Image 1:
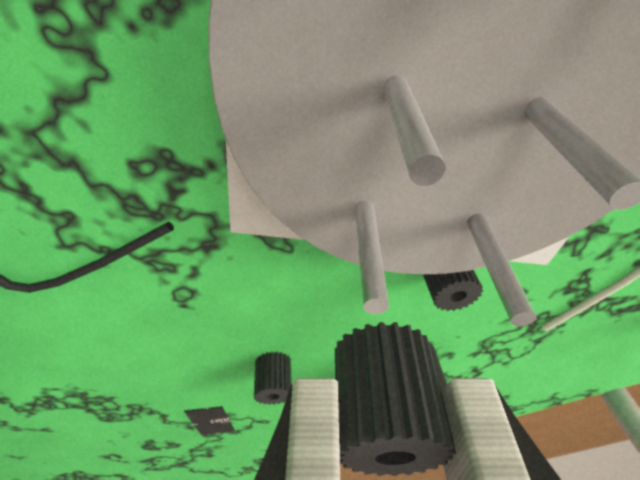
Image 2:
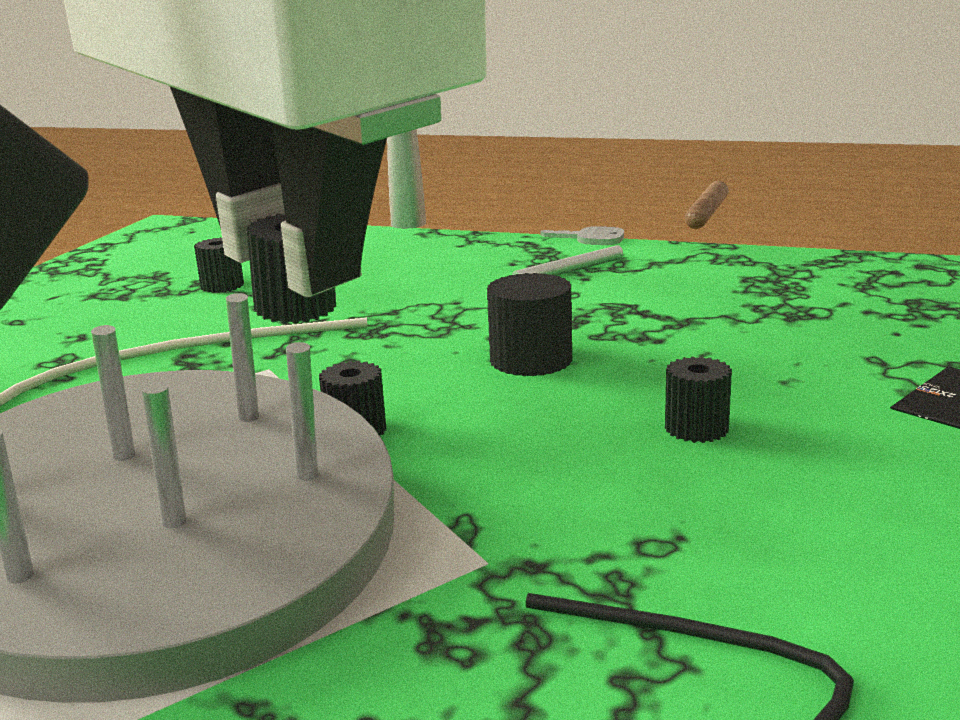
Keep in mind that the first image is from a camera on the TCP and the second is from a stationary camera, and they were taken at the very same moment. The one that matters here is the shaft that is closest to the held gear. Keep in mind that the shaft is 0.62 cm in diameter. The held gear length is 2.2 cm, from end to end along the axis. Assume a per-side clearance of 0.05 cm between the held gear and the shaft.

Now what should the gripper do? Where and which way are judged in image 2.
It's lined up and straight, so guide it straight on.
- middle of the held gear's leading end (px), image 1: (381, 349)
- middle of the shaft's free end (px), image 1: (376, 306)
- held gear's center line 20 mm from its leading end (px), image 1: (394, 448)
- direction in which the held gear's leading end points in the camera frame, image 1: [0.00, -0.68, 0.74]
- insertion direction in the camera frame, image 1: [0.00, -0.68, 0.74]
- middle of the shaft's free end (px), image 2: (297, 347)
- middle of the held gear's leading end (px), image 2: (295, 306)
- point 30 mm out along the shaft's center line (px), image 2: (290, 239)
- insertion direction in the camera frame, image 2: [-0.01, 0.89, 0.46]
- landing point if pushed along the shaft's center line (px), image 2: (298, 347)
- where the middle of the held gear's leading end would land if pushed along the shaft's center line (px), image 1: (376, 306)
